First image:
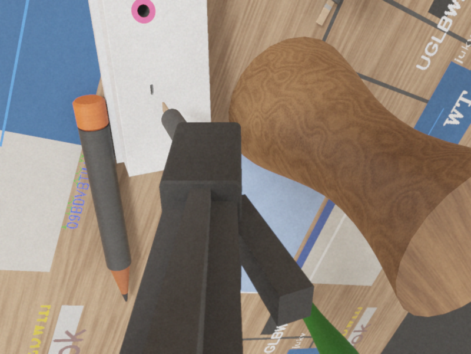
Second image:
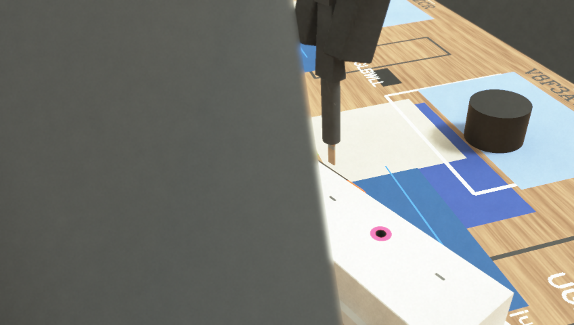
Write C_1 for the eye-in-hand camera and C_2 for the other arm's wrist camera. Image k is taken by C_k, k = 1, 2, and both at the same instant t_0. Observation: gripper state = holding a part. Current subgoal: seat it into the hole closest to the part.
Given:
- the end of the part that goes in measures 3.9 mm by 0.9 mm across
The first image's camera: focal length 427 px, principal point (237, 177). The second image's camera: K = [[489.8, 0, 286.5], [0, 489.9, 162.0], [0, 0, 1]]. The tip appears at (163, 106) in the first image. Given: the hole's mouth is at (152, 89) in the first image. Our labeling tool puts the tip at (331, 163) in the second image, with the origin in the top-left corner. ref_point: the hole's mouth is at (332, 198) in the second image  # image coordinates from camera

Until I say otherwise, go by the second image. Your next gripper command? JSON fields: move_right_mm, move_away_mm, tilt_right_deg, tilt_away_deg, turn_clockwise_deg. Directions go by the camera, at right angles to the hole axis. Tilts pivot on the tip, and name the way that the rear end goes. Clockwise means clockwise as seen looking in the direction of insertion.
{"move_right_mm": 0.0, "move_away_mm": 0.0, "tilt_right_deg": 0, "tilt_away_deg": 0, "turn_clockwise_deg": 0}
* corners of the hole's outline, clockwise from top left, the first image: (149, 84), (153, 84), (154, 94), (150, 95)
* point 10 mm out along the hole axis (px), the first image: (157, 98)
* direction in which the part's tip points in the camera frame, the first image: [-0.37, -0.48, 0.79]
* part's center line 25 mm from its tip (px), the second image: (330, 111)
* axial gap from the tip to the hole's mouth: 19.4 mm
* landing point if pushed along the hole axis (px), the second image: (332, 198)
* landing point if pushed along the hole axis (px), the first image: (152, 89)
